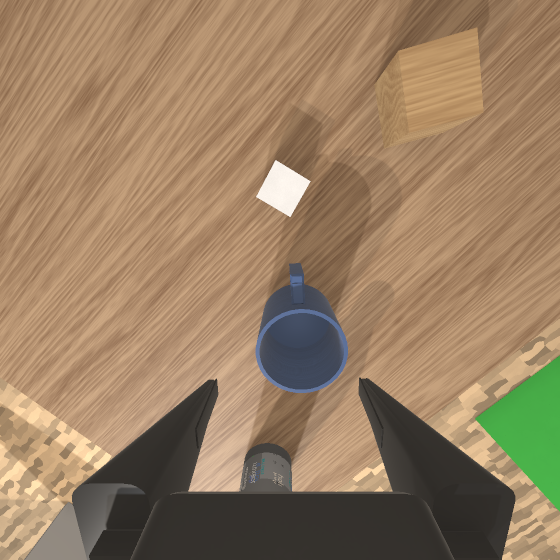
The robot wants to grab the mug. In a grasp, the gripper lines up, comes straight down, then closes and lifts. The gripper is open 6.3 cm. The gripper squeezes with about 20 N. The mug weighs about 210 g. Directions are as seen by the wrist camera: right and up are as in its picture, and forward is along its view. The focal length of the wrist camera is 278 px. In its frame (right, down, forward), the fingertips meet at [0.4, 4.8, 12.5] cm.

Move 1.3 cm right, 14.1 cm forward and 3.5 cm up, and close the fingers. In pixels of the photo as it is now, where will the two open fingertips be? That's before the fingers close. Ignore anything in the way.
[264, 293] and [330, 292]

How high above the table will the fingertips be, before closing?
5.1 cm

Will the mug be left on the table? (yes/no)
no

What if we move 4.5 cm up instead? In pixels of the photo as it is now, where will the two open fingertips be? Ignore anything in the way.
[217, 287] and [358, 285]

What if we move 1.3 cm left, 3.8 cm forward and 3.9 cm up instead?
[210, 295] and [318, 293]

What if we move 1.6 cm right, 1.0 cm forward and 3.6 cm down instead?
[255, 452] and [386, 452]

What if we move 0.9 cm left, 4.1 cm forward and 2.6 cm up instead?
[218, 316] and [324, 315]

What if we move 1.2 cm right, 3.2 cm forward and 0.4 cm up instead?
[251, 357] and [363, 356]

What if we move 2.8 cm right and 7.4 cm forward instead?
[279, 347] and [368, 346]

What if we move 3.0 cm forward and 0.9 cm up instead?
[229, 349] and [343, 348]
